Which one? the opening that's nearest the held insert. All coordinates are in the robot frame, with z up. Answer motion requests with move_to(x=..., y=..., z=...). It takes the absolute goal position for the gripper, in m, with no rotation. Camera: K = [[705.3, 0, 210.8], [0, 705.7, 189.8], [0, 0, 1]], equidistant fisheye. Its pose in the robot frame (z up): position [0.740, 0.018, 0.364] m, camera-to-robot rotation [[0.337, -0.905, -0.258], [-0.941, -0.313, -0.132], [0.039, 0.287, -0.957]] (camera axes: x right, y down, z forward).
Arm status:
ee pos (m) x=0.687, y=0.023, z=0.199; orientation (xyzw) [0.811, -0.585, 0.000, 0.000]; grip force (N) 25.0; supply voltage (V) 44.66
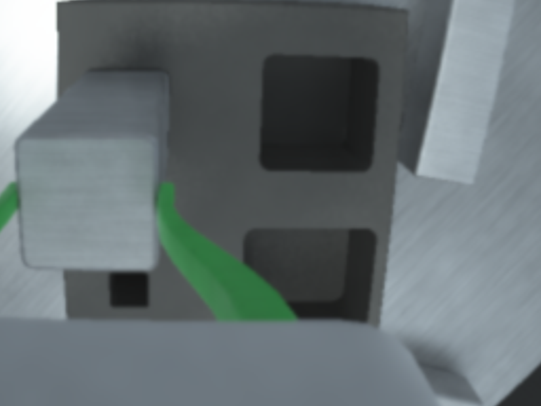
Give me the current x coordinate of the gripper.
0.687

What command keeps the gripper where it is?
move_to(x=0.687, y=0.023, z=0.199)
